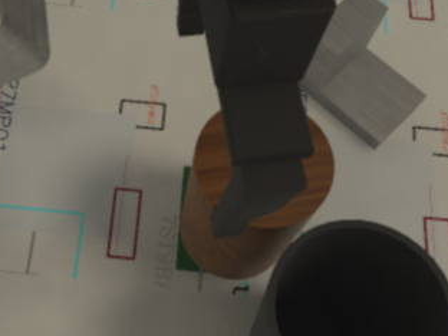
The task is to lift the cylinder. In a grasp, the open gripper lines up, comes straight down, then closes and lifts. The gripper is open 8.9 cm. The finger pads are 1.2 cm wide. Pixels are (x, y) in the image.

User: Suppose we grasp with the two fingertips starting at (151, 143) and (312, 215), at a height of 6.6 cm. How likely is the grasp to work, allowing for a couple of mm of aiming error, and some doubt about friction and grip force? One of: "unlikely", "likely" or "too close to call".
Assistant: too close to call
